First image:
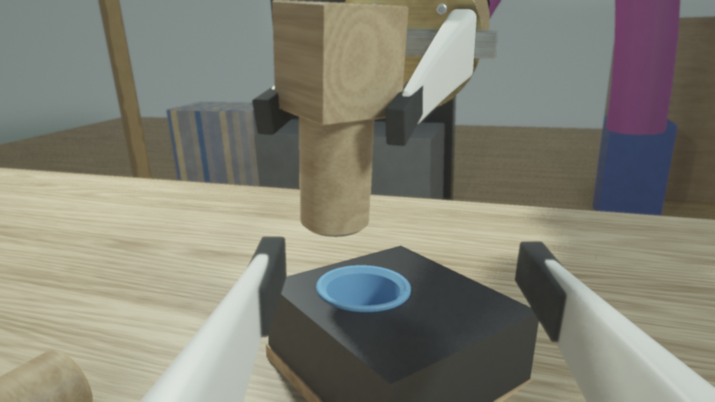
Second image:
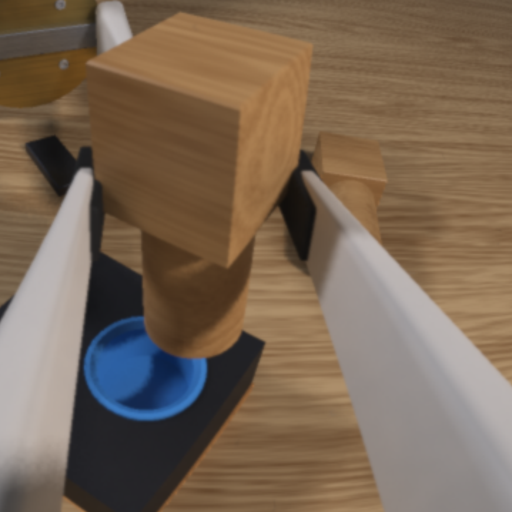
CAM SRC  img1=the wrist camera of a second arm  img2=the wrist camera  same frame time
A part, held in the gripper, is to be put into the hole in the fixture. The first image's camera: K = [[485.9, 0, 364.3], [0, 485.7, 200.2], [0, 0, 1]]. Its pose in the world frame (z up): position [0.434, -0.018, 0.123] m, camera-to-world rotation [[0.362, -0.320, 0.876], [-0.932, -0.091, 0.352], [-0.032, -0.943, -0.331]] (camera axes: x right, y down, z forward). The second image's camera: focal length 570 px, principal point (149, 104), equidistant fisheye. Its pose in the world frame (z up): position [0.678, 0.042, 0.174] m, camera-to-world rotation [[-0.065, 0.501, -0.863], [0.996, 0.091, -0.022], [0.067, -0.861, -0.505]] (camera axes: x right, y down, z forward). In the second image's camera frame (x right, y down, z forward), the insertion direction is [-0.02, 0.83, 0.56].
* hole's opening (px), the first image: (363, 284)
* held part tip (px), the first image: (334, 223)
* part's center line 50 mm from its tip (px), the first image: (337, 87)
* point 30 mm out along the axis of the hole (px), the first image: (365, 208)
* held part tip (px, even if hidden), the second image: (193, 323)
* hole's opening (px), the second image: (145, 364)
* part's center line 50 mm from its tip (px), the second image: (200, 167)
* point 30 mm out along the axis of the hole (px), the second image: (147, 305)
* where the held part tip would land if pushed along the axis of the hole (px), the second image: (187, 365)
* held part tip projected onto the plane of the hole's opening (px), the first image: (334, 279)
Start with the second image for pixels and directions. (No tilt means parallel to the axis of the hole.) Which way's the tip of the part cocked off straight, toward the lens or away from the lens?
Toward
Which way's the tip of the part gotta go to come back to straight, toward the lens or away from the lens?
Away
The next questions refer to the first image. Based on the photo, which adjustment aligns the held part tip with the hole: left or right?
right
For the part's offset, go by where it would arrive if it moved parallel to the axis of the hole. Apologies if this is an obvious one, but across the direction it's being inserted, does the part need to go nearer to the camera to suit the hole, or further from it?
nearer
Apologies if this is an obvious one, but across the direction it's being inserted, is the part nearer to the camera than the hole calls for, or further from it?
further
